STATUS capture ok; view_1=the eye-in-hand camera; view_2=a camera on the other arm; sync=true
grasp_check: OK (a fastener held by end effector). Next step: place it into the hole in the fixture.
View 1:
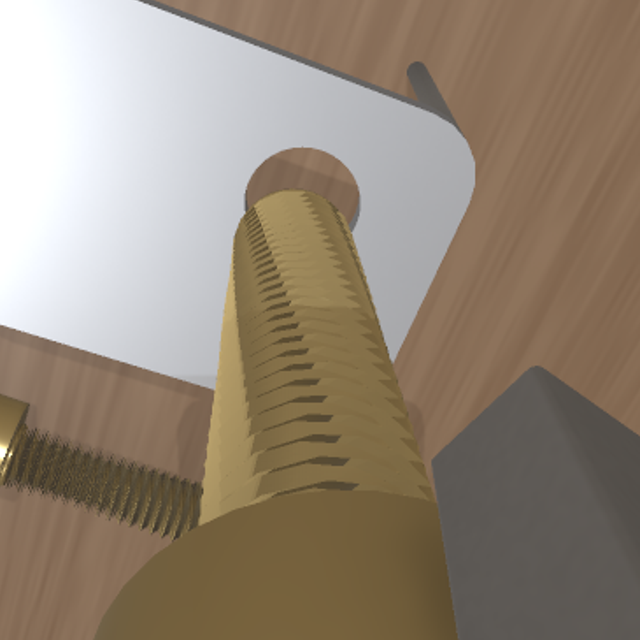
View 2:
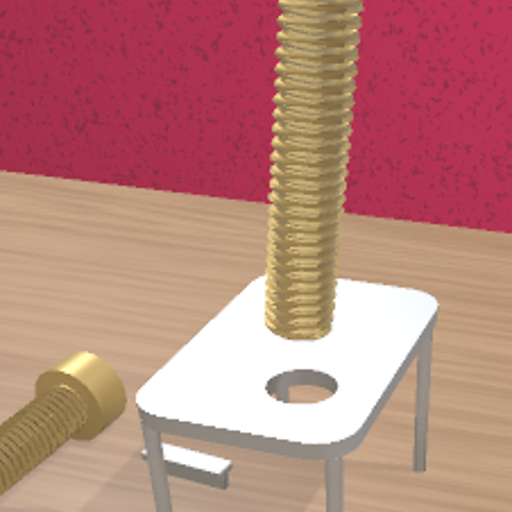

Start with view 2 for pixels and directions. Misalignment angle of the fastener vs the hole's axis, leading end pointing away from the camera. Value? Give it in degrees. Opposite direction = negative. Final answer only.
3

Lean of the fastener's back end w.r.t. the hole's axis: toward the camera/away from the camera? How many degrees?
3° toward

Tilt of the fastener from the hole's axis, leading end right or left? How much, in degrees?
6° left

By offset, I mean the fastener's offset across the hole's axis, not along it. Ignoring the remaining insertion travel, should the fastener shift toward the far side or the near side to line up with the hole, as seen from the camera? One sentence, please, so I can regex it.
It should shift toward the near side.

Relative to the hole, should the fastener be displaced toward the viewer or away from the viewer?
Toward the viewer
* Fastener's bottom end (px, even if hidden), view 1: [293, 244]
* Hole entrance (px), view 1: [302, 204]
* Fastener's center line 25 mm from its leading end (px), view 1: [297, 295]
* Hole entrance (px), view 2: [302, 386]
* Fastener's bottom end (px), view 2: [298, 325]
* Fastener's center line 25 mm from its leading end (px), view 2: [304, 239]
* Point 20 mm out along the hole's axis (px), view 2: [299, 322]
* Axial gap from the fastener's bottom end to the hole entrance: 18.5 mm
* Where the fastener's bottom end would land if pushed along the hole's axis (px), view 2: [301, 383]
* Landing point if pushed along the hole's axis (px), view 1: [294, 206]
